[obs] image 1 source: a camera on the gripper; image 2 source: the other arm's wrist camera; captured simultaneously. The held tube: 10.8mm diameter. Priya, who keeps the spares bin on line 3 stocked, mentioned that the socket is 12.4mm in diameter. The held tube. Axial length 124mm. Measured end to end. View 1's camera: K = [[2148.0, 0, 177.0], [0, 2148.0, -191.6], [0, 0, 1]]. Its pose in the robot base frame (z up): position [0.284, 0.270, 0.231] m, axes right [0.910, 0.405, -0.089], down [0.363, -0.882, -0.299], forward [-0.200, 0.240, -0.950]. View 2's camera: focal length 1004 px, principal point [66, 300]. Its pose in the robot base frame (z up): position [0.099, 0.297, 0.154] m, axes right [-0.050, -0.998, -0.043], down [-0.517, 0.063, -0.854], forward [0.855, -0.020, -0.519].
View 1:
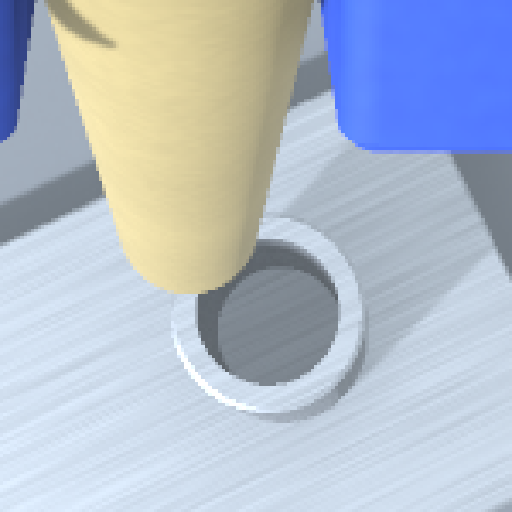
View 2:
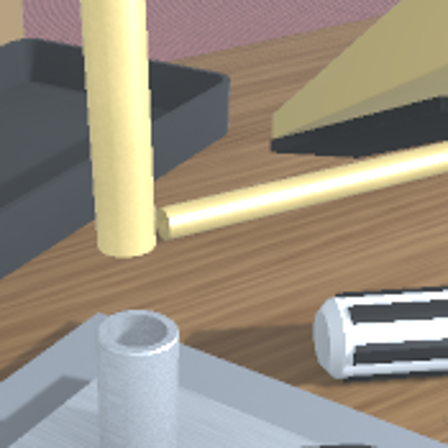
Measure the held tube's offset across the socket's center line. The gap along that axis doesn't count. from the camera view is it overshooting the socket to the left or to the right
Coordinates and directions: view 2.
to the left
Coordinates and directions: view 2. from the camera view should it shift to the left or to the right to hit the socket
to the right
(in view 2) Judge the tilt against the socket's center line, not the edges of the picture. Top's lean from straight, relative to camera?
4° away from the camera.
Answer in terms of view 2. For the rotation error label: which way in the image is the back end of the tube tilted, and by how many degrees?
Left, 2°
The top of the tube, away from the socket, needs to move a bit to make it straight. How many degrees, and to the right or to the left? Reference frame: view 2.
2° to the right
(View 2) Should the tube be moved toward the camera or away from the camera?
away from the camera
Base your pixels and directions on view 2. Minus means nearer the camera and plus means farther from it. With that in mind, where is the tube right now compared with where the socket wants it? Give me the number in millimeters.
-7 mm
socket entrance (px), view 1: [267, 310]
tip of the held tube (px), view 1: [188, 222]
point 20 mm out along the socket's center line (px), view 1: [254, 290]
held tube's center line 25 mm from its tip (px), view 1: [186, 176]
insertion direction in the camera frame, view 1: [0.09, 0.30, 0.95]
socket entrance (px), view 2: [137, 330]
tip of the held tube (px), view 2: [126, 244]
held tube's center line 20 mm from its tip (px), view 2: [120, 141]
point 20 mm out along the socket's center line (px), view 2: [136, 243]
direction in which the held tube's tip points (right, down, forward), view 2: [0.08, 0.89, 0.46]
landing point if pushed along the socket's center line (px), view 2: [128, 348]
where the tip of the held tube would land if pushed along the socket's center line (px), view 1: [211, 253]
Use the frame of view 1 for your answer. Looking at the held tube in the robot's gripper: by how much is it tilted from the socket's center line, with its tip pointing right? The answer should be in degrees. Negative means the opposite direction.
-5
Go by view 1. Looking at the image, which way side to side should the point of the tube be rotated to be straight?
Right
